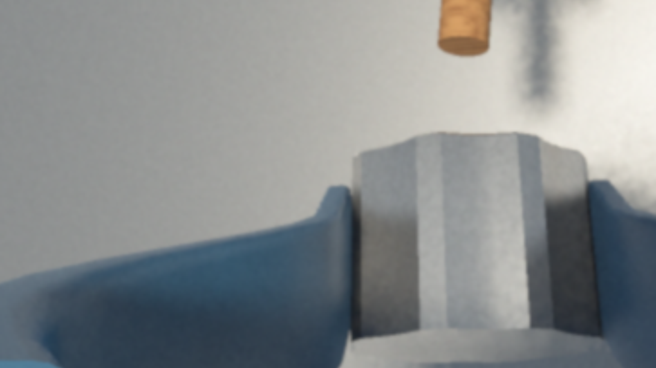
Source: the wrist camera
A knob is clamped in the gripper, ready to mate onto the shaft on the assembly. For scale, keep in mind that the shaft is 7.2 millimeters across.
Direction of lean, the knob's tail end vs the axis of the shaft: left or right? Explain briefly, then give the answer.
Leading end at [466, 166]
20 mm back along its center line: [473, 330]
If it were straight, that would be at [455, 329]
The difference has a component of 17.8 px right
At about 8.41 px/mm, that's 17.8 / 8.41 = 2.1 mm
Its tail end leans asin(2.1 / 20) = 6° that way, so its leading end points left
=> Right
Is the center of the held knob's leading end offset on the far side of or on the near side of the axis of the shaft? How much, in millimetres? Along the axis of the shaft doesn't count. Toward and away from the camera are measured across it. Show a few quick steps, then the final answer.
Leading end at [466, 166], shaft at [463, 46]
Gap along the axis ≈ 17.5 mm
Pushed straight on, it lands at [474, 42]
Its miss has a component of 5.2 px to the near side
Scale that way ≈ 2.95 px/mm
Offset = 5.2 / 2.95 = 1.8 mm
=> Near side, 1.8 mm
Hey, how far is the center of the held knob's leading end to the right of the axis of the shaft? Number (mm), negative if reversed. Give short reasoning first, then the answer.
Leading end at [466, 166], shaft at [463, 46]
Gap along the axis ≈ 17.5 mm
Pushed straight on, it lands at [474, 42]
Its miss has a component of 10.6 px right
Scale that way ≈ 7.32 px/mm
Offset = 10.6 / 7.32 = 1.4 mm
=> 1.4
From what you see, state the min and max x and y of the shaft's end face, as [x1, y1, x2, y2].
[437, 35, 489, 56]
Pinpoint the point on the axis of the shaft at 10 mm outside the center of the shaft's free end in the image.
[458, 115]
